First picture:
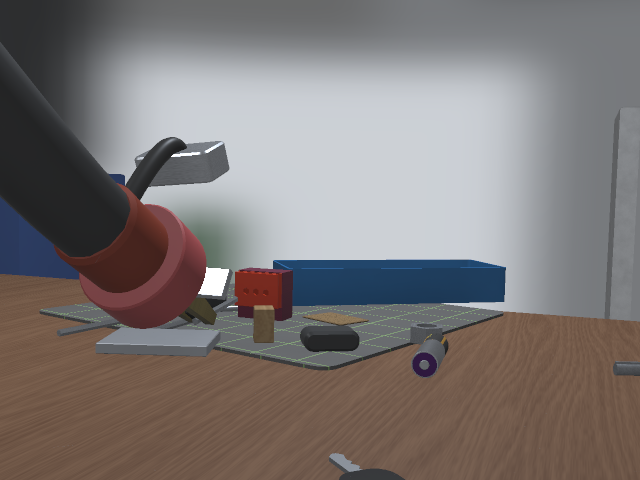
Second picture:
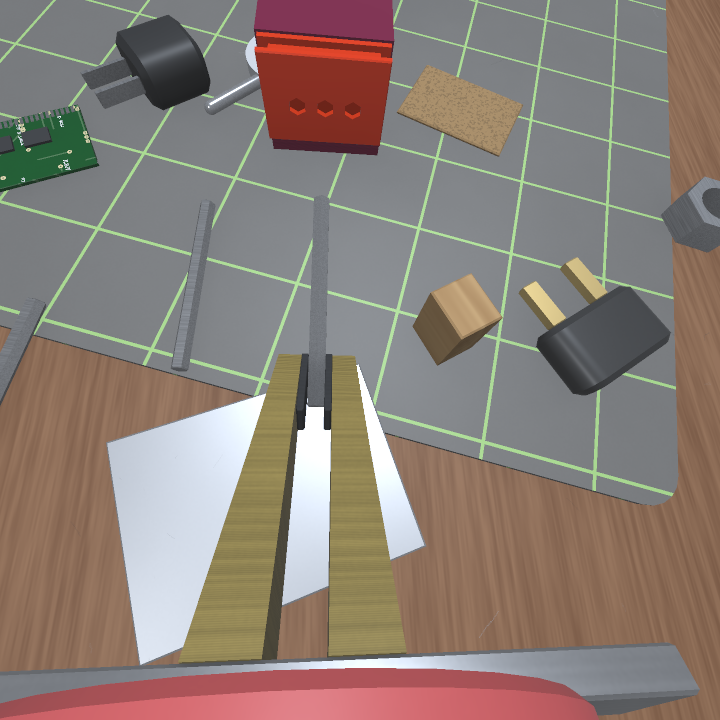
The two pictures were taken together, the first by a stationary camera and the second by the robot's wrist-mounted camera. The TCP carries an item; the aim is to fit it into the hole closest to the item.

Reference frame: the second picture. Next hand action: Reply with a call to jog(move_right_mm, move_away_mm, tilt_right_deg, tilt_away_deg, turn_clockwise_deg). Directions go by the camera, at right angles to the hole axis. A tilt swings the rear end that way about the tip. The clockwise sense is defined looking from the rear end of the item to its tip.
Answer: jog(0.1, -1.4, 0, -7, 0)
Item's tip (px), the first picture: (235, 299)
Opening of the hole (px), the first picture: (255, 291)
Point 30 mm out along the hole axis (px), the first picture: (241, 296)
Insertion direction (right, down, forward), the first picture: [0.36, -0.06, 0.93]
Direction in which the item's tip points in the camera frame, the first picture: [0.36, -0.19, 0.91]
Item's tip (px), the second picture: (321, 199)
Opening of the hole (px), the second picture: (325, 108)
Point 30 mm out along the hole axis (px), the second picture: (322, 172)
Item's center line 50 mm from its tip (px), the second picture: (317, 343)
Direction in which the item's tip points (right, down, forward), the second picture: [0.01, -0.98, 0.19]
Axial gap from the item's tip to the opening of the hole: 0.0401 m
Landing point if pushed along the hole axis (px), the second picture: (324, 112)
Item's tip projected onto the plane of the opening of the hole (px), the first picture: (255, 293)
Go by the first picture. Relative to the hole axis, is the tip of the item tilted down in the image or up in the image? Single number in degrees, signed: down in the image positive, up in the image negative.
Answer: -7
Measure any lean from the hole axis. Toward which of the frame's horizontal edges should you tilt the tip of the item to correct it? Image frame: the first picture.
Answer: Toward the bottom edge
